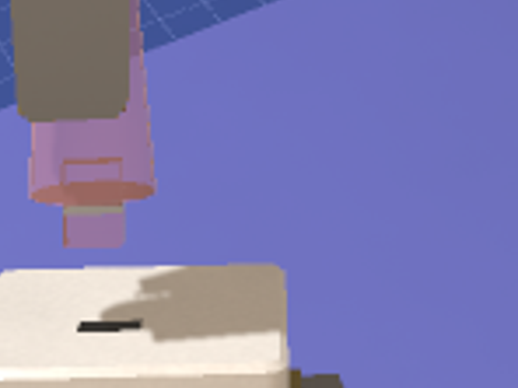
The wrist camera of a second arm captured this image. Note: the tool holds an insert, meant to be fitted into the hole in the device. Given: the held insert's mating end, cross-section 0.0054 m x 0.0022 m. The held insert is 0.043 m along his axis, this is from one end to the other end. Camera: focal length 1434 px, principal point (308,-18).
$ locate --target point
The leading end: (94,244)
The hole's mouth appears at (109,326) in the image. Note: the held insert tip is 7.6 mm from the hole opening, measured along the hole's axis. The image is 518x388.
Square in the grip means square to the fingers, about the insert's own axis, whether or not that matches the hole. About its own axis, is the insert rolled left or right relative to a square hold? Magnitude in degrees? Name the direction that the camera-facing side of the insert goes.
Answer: Unclear from this view: probably between 25.0° left and 3.0° right. A closer look or another angle would help.
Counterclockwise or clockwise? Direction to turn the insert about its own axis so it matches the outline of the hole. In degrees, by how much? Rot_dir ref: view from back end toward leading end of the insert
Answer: Hard to tell from this view: somewhere between 16.0° clockwise and 12.0° counterclockwise. I'd look again from closer, or from another side.
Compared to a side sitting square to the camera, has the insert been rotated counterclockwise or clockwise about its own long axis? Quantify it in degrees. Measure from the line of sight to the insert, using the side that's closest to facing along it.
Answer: Unclear from this view: somewhere between 25.0° clockwise and 3.0° counterclockwise. I'd look again from closer, or from another side.
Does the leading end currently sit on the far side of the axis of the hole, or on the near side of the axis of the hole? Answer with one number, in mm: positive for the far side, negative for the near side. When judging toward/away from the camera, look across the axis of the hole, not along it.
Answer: +1
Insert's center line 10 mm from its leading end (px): (91,138)
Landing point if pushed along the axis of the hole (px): (97,324)
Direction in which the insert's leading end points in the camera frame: [0.02, 0.99, 0.11]
